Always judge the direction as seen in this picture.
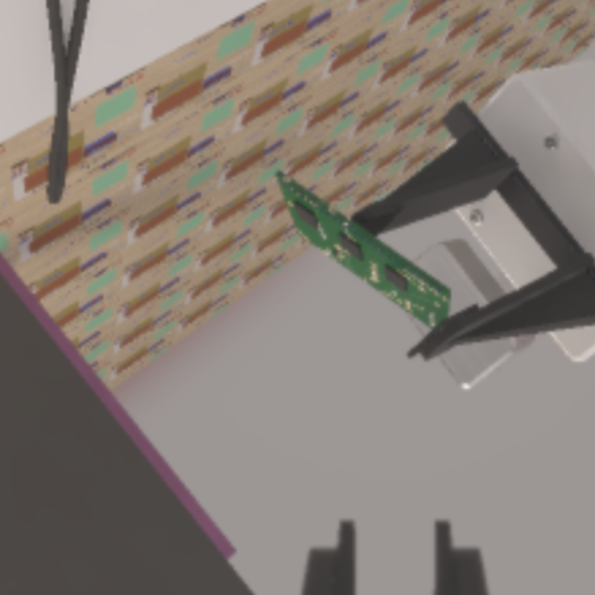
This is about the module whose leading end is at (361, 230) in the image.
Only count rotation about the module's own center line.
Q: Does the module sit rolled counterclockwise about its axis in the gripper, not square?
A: yes
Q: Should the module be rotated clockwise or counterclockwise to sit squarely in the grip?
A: clockwise
